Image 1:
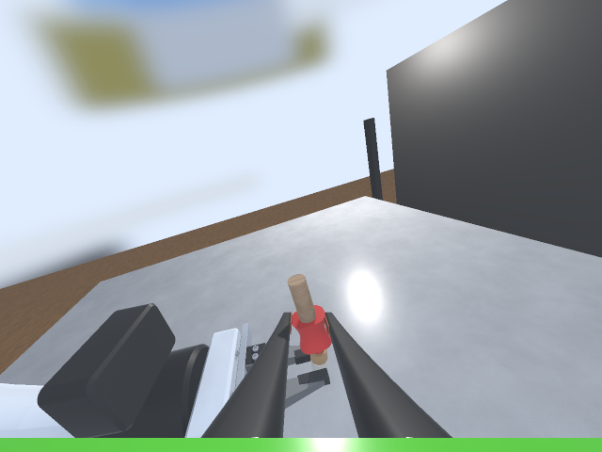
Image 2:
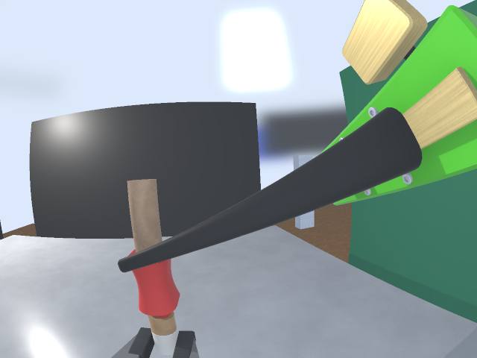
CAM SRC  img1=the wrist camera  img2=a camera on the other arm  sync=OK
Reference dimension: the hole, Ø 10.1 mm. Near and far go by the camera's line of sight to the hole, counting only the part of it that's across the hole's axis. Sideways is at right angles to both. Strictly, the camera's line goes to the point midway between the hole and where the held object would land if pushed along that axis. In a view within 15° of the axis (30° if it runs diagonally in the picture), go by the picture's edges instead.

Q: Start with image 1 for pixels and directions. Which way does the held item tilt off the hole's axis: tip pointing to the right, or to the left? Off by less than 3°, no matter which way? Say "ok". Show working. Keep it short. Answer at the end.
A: Tip at [318, 349]
50 mm back along its center line: [302, 298]
If it were straight, that would be at [312, 296]
The difference has a component of 10.4 px to the left
At about 1.45 px/mm, that's 10.4 / 1.45 = 7.2 mm
Its back end leans asin(7.2 / 50) = 8° that way, so its tip points to the right
Answer: Right

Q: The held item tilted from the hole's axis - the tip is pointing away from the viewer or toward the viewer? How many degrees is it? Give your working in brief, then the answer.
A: If it were straight, the held item would be seen about 40° from end-on
It's seen about 40° from end-on
Its back end leans 40 - 40 = 0°
Answer: 0°

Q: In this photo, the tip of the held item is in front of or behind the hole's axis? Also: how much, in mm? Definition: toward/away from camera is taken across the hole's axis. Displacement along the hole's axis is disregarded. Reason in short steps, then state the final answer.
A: Image 1: tip at [318, 349], hole at [318, 348]
Image 2: tip at [163, 313], hole at [160, 313]
Let g be the gap along the axis, d the offset away from image 1's camera, and s the offset to the right in image 1
s ≈ -0.1 mm
In image 1 it looks -0.6 mm out along the axis: 0.64 g + 0.76 d = -0.6
In image 2 it looks 1.2 mm across the axis (right is positive): -0.89 d + 0.46 s = 1.2
Solving: g = 0.7 mm, d = -1.4 mm
Answer: In front, 1.4 mm
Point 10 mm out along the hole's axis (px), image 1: [317, 338]
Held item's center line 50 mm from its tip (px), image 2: [145, 217]
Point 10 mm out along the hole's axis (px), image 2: [157, 297]
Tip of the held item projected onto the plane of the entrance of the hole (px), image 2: [163, 314]
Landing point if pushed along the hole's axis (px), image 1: [318, 350]
